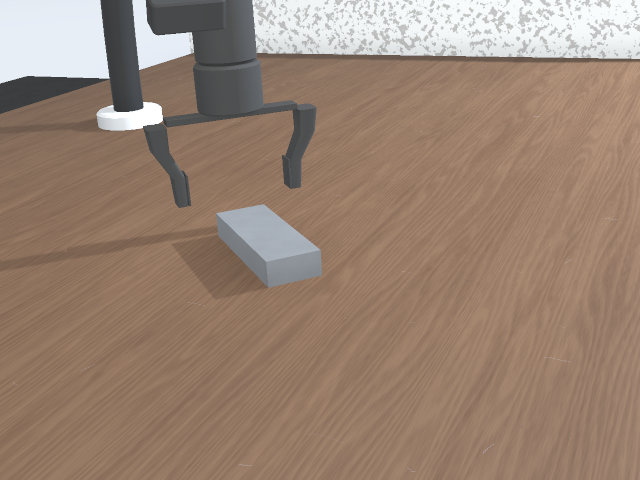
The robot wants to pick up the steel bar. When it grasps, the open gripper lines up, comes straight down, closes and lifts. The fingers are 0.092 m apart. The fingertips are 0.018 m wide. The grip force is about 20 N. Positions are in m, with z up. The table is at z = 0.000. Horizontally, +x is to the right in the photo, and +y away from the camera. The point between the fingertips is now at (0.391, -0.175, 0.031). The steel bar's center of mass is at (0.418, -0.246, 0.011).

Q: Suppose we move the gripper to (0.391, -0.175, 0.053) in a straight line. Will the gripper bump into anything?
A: No
